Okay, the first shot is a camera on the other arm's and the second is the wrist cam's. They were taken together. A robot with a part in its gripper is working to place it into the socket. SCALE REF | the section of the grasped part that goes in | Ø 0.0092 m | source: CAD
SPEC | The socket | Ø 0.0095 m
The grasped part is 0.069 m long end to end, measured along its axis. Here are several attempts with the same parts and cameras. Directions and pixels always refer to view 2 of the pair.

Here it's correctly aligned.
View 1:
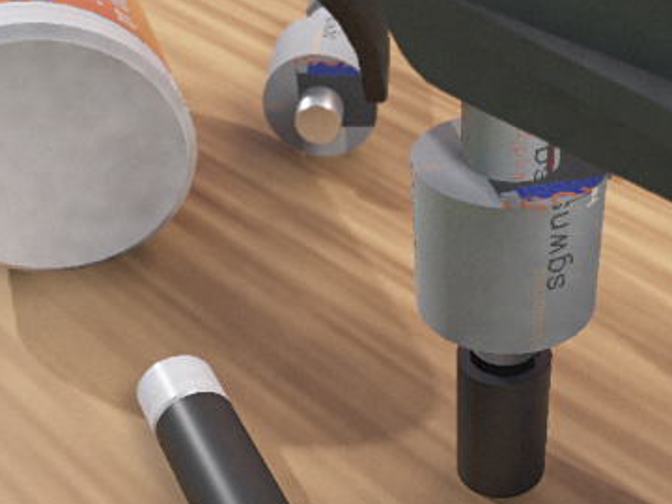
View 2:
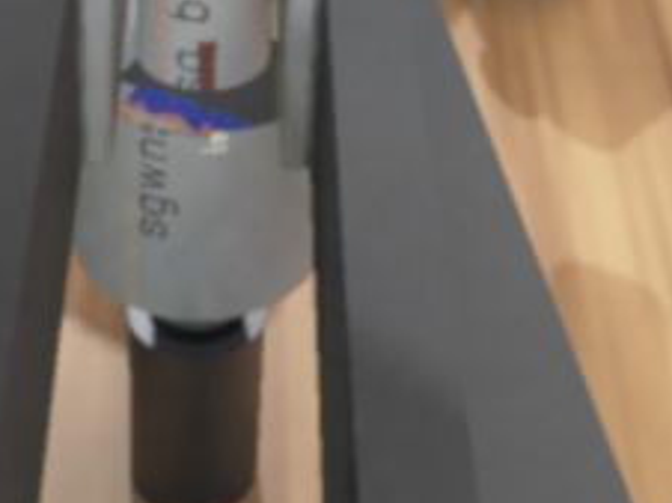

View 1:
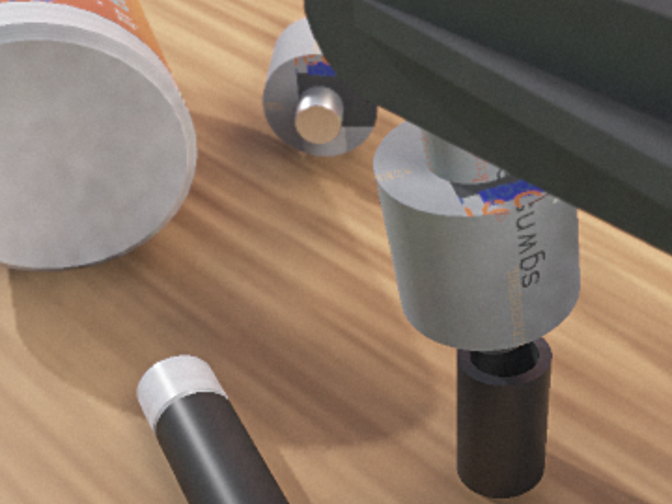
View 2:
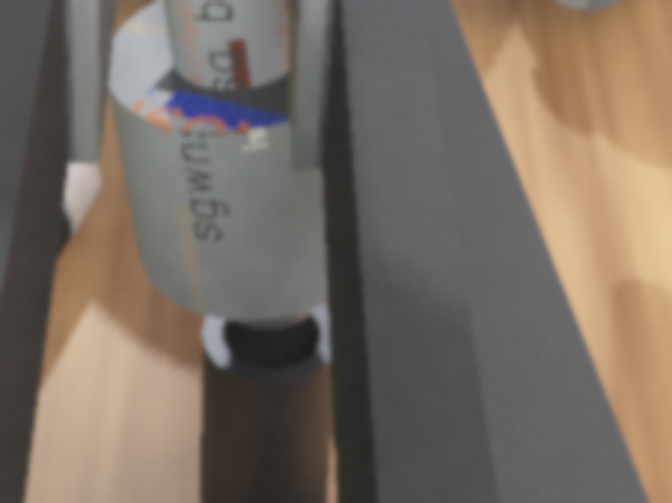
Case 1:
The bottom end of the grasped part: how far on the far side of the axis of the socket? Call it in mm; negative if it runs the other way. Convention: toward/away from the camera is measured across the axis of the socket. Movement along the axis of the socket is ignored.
2
